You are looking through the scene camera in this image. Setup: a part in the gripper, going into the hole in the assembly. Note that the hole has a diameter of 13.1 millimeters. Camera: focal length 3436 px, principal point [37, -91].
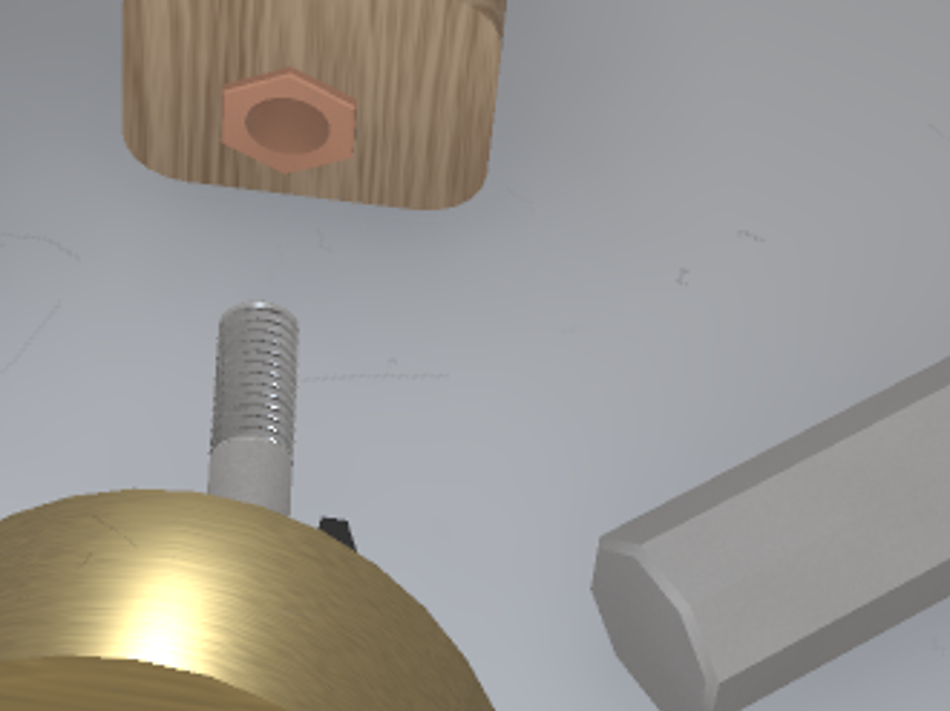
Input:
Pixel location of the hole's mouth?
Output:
[287, 126]
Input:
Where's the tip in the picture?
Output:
[259, 324]
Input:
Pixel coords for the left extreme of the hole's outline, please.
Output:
[245, 119]
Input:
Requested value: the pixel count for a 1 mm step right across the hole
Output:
6.5
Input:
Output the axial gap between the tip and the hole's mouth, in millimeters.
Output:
39
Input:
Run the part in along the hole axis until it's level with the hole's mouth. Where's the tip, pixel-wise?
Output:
[292, 124]
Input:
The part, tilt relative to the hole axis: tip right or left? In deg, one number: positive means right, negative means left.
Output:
-5
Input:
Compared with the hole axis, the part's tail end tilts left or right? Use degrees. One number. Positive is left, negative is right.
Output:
-5
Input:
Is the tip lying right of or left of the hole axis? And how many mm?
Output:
1 mm right
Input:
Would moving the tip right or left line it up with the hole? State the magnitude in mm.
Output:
1 mm left
